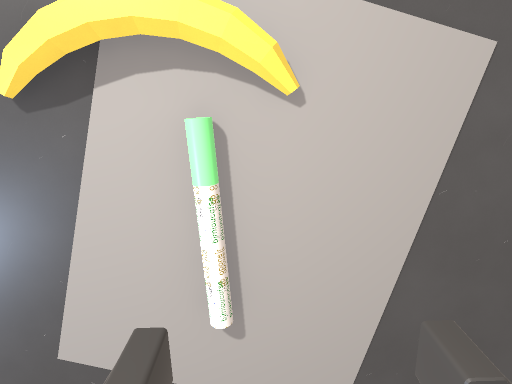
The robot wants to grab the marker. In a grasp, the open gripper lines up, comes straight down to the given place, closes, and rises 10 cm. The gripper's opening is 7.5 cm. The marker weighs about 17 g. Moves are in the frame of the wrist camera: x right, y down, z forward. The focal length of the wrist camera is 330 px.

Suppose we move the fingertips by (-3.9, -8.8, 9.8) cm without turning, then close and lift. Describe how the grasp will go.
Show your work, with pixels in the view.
Open fingertips: (148, 128) and (273, 125)
Their height above the table: 0.6 cm
Way in: clear.
The fingers overlap it by 1.0 cm from their tips.
Width at the pads: 1.5 cm
Once gripped, the pads press on it head-on.
Weight: about 17 g
Center of mass: (211, 227), 6.4 cm horizontally from the middle of where it's gripped
The pads can hold that.
Answer: It's held firmly, and lifts cleanly.

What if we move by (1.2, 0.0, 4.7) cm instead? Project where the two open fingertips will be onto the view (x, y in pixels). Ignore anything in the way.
(224, 303) and (392, 298)

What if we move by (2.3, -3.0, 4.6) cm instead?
(249, 235) and (417, 231)

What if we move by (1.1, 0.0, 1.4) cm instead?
(213, 335) and (430, 329)

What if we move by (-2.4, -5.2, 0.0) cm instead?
(92, 183) and (338, 176)

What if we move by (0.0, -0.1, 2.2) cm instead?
(186, 321) and (387, 316)

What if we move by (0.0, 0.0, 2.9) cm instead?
(190, 318) and (380, 313)
